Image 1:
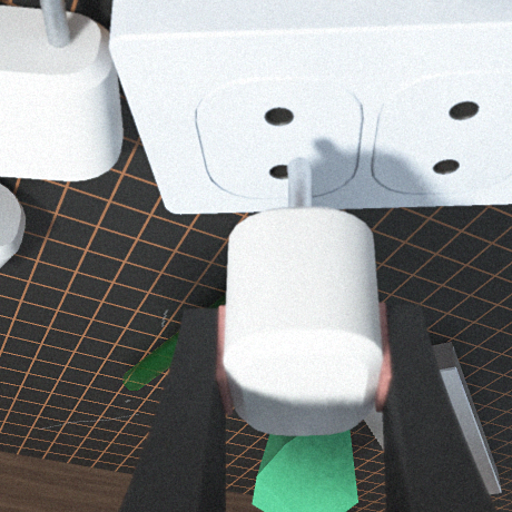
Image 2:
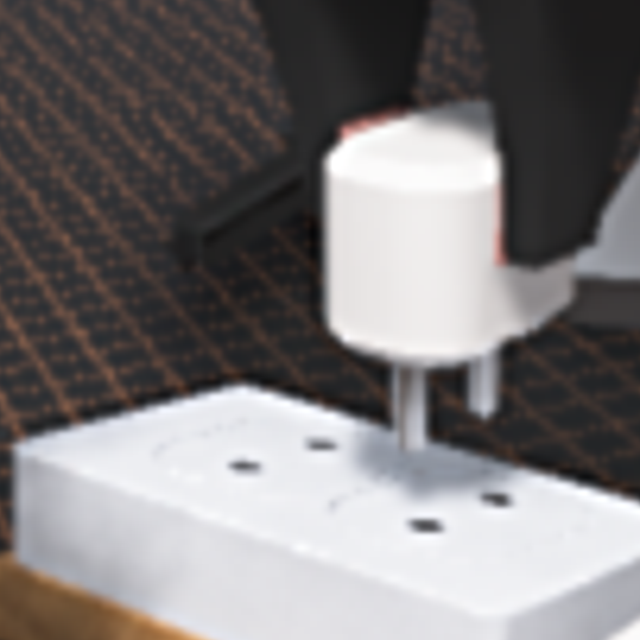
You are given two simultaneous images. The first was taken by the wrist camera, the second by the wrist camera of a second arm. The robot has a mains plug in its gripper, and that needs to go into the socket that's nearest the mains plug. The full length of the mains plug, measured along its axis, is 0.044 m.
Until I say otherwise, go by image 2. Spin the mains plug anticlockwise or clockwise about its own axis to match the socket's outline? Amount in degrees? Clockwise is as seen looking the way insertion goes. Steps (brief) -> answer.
Across its leading end, its midline runs from (436, 424) to (459, 431)
Matched to the socket, that would run from (436, 424) to (459, 431)
So it's rolled about 0°
Final answer: 0°
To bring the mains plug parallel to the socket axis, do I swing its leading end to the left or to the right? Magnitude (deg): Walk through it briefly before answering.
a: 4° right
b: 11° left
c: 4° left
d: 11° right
Leading end at (447, 428)
30 mm back along its center line: (454, 233)
If it were straight, that would be at (468, 227)
The difference has a component of 13.7 px to the left
At about 6.94 px/mm, that's 13.7 / 6.94 = 2.0 mm
Its back end leans asin(2.0 / 30) = 4° that way, so its leading end points to the right
Final answer: c
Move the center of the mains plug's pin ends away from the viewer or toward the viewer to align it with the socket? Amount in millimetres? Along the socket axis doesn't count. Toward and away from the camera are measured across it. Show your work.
Image 2: leading end at (447, 428), socket at (462, 512)
Image 1: leading end at (300, 196), socket at (280, 146)
Let g be the gap along the axis, d the offset away from image 2's camera, and s the offset to the right in image 2
s ≈ -3.6 mm
In image 2 it looks 12.4 mm out along the axis: 0.95 g + 0.32 d = 12.4
In image 1 it looks 3.7 mm across the axis (right is positive): 0.57 d - 0.82 s = 3.7
Solving: g = 12.6 mm, d = 1.3 mm
Final answer: 1.3 mm toward
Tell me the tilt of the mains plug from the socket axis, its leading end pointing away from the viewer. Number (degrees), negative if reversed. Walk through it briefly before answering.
If it were straight, the mains plug would be seen about 74° from end-on
It's seen about 67° from end-on
Its back end leans 74 - 67 = 7° toward the viewer, so its leading end points away from the viewer
Final answer: 7
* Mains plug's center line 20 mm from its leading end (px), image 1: (301, 280)
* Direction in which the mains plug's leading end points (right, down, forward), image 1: [-0.01, -0.88, 0.48]
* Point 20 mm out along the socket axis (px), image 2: (476, 385)
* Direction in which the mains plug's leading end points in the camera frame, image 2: [0.00, 0.84, 0.54]
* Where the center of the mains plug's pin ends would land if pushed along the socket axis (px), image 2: (439, 507)
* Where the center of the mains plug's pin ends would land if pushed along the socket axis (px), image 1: (298, 143)
